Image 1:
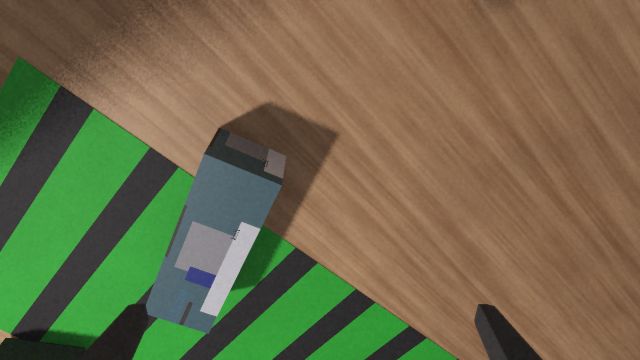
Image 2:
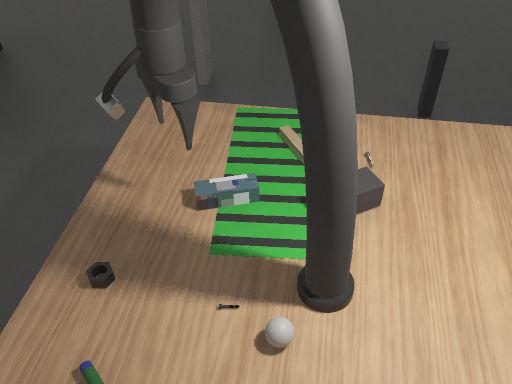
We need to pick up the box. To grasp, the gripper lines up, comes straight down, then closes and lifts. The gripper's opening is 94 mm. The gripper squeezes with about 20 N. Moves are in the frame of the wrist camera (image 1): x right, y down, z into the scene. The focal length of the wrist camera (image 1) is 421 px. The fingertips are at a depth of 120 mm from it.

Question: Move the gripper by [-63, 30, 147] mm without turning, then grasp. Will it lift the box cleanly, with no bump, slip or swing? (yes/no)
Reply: yes
